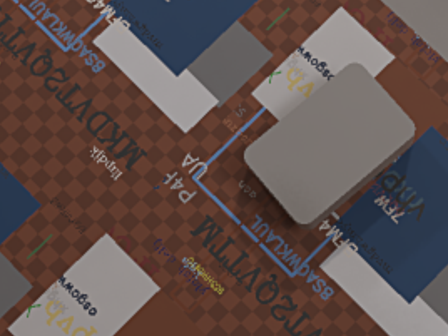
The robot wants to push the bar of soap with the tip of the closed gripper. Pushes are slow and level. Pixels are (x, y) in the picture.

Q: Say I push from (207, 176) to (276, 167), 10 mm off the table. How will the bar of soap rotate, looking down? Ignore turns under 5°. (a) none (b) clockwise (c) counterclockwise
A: a
